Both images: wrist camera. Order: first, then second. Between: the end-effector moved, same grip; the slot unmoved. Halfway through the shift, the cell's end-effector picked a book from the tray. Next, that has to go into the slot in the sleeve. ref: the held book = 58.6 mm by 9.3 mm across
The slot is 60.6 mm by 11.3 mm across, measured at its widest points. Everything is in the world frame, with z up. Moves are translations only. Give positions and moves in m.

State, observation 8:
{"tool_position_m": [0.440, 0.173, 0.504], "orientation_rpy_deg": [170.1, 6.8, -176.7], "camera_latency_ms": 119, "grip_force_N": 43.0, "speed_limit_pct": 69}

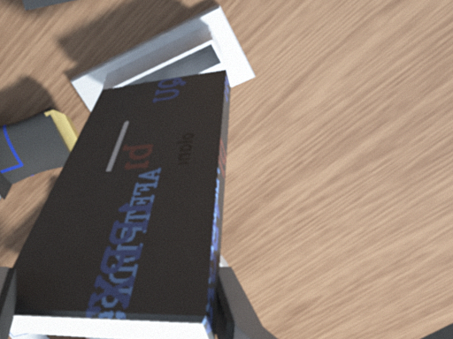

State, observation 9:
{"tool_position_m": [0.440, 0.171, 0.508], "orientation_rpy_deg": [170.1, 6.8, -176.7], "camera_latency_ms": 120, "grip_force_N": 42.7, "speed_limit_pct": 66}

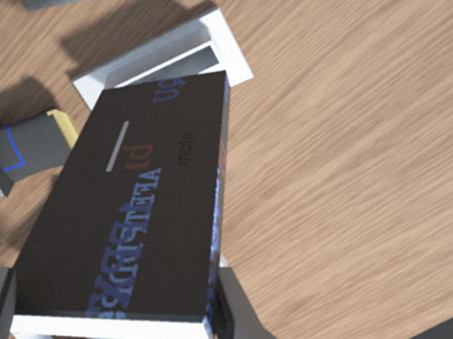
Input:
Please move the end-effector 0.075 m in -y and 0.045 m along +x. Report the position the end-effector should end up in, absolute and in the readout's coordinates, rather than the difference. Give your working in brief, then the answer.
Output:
Now at [0.440, 0.171, 0.508]
Move by [0.045, -0.075, 0.000]
x: 0.440 + 0.045 = 0.485
y: 0.171 - 0.075 = 0.096
z: 0.508 + 0.000 = 0.508
Answer: [0.485, 0.096, 0.508]
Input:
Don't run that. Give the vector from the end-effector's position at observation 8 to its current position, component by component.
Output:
[0.000, -0.002, 0.004]
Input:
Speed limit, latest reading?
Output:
66%
